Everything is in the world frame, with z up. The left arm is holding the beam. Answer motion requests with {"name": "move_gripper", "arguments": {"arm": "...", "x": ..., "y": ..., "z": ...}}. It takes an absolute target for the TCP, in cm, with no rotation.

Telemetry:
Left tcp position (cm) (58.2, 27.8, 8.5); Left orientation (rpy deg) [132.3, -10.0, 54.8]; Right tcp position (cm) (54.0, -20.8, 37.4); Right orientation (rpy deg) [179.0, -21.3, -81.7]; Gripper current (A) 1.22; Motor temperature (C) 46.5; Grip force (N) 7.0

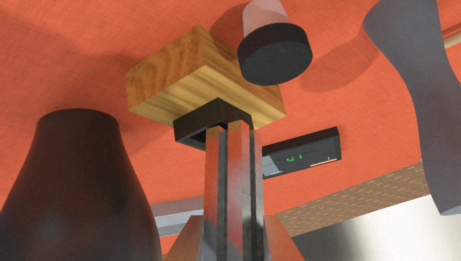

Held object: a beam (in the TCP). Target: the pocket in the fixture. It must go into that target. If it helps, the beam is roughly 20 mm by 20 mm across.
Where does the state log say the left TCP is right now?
(58.2, 27.8, 8.5)
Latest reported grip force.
7.0 N
